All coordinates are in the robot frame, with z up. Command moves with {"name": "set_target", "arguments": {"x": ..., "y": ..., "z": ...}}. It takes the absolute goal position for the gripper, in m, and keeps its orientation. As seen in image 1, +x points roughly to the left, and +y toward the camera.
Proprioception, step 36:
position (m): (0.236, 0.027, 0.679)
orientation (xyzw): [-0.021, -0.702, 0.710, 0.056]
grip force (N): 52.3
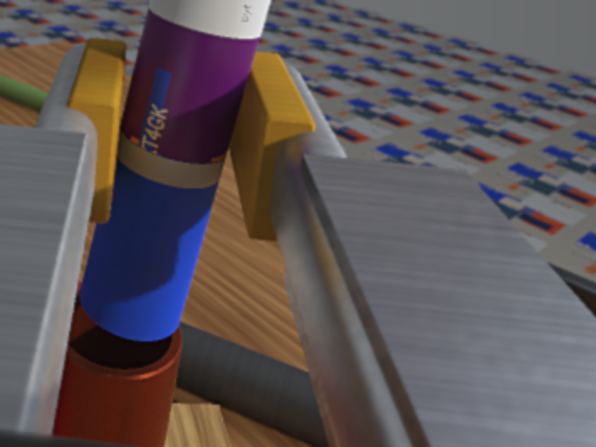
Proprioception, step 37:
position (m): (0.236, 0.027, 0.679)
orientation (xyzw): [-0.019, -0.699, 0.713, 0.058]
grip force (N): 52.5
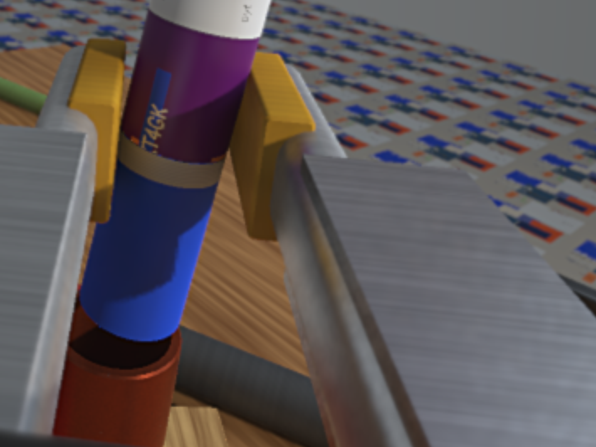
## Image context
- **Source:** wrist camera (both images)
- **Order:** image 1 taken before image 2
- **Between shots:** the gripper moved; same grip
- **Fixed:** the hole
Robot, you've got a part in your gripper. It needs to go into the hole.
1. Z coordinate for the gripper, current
0.679 m
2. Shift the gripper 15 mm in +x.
{"name": "set_target", "arguments": {"x": 0.251, "y": 0.027, "z": 0.679}}
